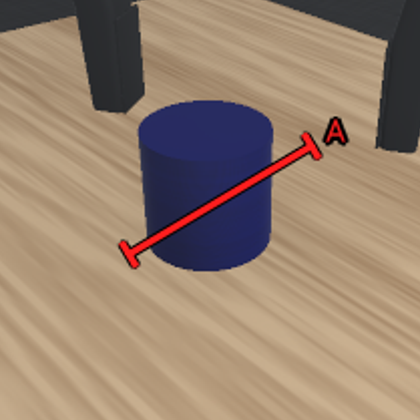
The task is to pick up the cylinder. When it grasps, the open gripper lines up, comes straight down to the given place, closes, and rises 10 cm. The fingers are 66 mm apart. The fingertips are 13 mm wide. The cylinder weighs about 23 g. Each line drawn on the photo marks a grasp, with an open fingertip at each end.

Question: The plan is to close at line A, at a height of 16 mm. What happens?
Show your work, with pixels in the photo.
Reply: Open fingertips: [129, 254] and [311, 146]
Way in: clear.
The fingers overlap it by 15 mm from their tips.
Width at the pads: 31 mm
Once gripped, the pads press on it about 5° from head-on.
Weight: about 23 g
Center of mass: [207, 183], 8 mm horizontally from the middle of where it's gripped
The pads can hold that.
Answer: It's held firmly, and lifts cleanly.
